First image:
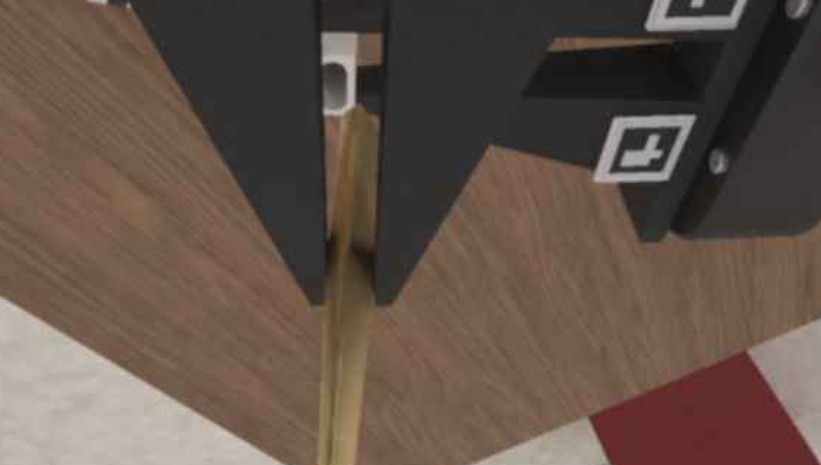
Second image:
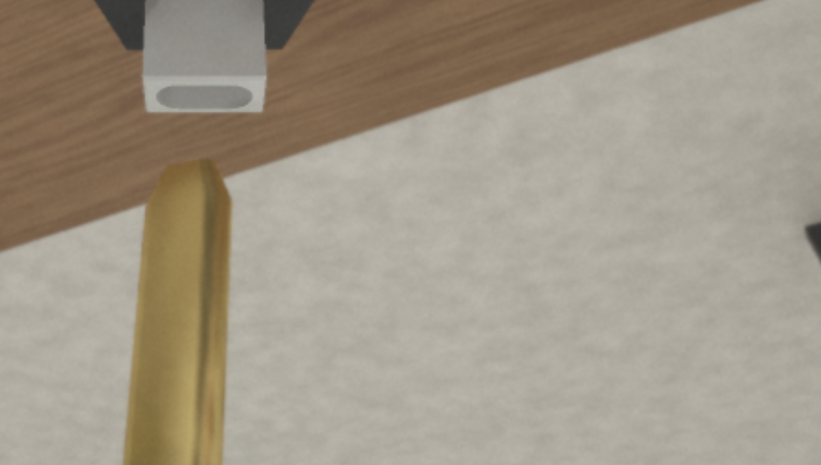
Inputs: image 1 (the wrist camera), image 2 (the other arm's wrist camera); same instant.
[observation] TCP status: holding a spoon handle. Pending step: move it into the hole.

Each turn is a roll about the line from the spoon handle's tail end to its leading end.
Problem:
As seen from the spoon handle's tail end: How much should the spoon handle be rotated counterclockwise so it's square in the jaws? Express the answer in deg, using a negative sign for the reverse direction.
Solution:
-31.8
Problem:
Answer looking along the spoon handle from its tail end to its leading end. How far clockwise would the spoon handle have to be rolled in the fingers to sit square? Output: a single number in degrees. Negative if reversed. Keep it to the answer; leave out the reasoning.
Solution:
31.8
